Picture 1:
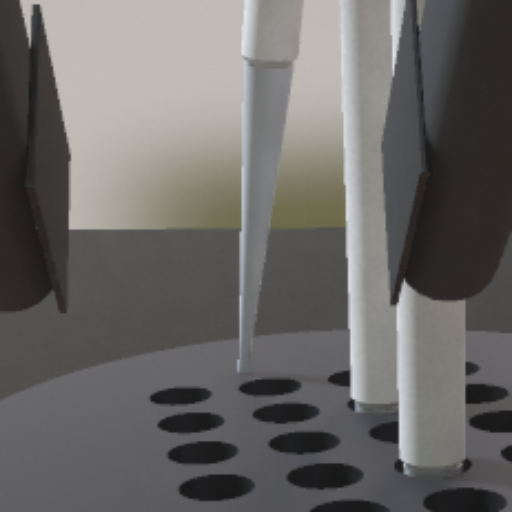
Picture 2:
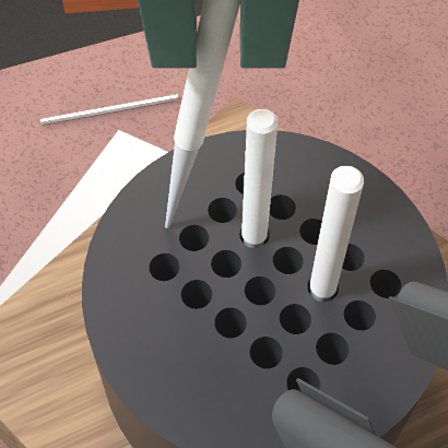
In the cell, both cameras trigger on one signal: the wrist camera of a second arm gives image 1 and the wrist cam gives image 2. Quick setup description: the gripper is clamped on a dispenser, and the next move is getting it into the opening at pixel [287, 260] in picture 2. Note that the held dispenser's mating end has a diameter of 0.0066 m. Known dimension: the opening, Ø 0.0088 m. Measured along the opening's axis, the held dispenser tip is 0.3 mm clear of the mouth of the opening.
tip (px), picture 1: (243, 371)
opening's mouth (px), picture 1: (404, 431)
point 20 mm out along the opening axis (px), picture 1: (402, 272)
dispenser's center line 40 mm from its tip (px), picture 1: (266, 90)
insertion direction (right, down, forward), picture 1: [0.08, 0.93, 0.35]
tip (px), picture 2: (167, 226)
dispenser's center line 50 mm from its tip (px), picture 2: (191, 125)
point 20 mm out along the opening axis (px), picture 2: (293, 225)
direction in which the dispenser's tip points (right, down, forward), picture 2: [-0.17, 0.62, 0.76]
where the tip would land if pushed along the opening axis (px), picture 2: (167, 226)
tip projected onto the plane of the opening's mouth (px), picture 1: (243, 372)
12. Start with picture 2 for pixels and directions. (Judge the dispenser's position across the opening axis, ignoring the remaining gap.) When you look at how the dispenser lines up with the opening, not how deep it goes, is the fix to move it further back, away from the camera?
No
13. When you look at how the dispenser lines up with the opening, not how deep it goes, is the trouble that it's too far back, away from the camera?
Yes
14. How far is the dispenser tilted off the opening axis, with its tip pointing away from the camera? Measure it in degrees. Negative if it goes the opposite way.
0
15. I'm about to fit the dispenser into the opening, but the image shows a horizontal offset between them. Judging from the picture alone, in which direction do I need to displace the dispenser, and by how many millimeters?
Right, 35 mm.
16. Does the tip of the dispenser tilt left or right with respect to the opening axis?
left
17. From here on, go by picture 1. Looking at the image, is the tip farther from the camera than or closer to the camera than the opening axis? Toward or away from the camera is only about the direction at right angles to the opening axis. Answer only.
farther
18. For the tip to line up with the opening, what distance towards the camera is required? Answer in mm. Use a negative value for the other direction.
30
